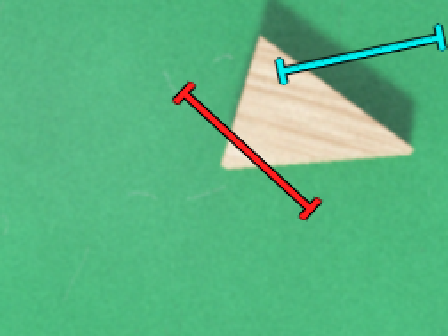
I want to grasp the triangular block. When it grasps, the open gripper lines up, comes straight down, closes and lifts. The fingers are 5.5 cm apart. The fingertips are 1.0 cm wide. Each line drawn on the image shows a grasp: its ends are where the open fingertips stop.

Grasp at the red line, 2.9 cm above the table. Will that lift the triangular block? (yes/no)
no
